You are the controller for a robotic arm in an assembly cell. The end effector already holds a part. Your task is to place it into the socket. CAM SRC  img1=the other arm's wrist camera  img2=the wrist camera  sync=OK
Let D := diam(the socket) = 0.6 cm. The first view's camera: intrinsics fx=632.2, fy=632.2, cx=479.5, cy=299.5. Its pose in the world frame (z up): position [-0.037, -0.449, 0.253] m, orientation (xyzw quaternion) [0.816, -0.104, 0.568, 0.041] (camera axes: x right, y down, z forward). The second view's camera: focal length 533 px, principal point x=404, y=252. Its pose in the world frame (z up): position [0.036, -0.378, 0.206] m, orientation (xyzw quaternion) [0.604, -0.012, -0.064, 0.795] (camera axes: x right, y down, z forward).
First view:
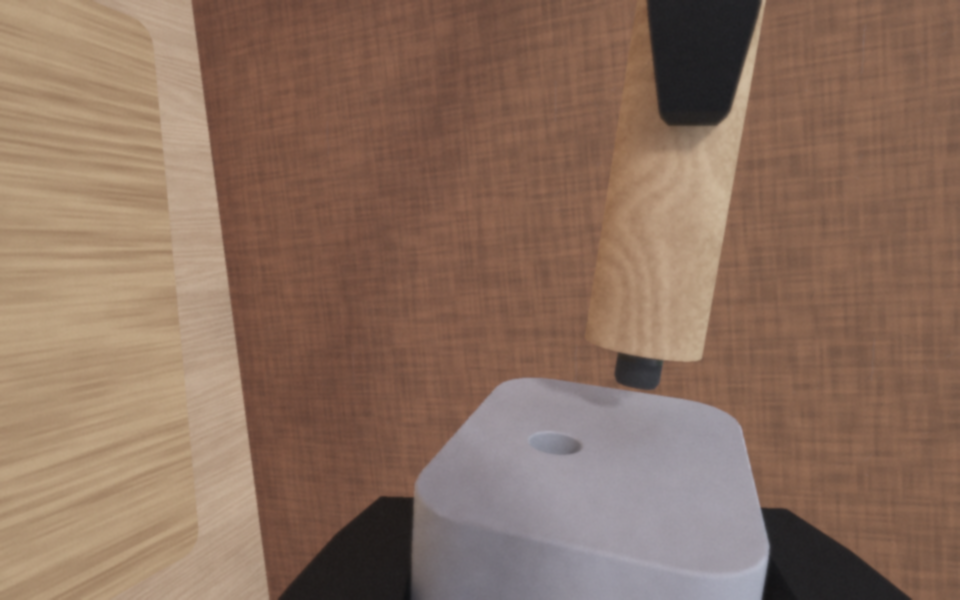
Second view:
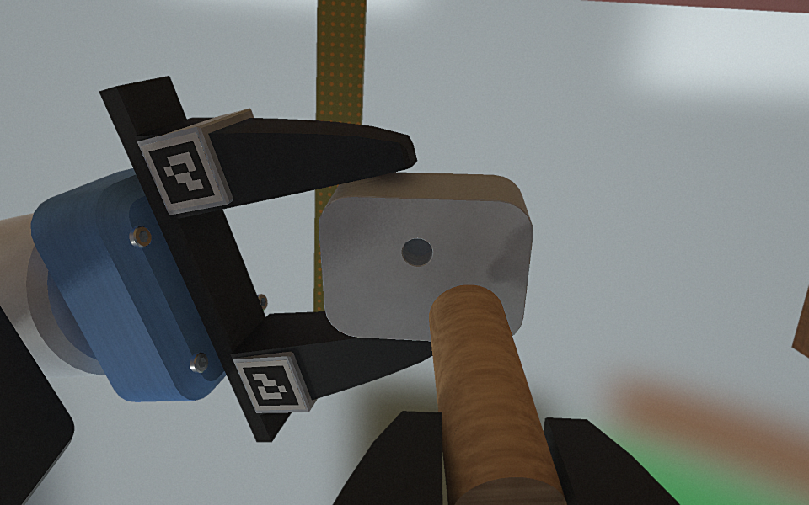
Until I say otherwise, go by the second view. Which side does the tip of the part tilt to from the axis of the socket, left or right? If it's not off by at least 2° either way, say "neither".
left

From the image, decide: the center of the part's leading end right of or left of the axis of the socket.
right

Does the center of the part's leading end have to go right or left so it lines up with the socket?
left

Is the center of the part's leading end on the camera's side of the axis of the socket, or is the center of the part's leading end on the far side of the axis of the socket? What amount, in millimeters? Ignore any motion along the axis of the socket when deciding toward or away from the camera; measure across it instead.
far side, 7.7 mm

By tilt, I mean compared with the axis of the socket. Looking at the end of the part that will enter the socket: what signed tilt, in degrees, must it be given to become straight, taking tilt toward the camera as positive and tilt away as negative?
-2°
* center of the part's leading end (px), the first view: x=635, y=384
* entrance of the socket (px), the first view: x=555, y=442
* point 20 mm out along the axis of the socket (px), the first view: x=570, y=270
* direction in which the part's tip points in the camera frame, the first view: [-0.13, 0.98, 0.12]
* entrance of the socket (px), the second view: x=417, y=252
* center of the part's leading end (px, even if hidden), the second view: x=463, y=302
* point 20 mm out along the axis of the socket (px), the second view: x=409, y=305
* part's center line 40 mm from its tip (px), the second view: x=499, y=475
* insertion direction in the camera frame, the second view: [0.09, -0.43, 0.90]
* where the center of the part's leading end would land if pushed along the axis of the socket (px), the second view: x=462, y=289
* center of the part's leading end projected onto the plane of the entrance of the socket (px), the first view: x=631, y=424

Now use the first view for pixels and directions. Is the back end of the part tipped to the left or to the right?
right
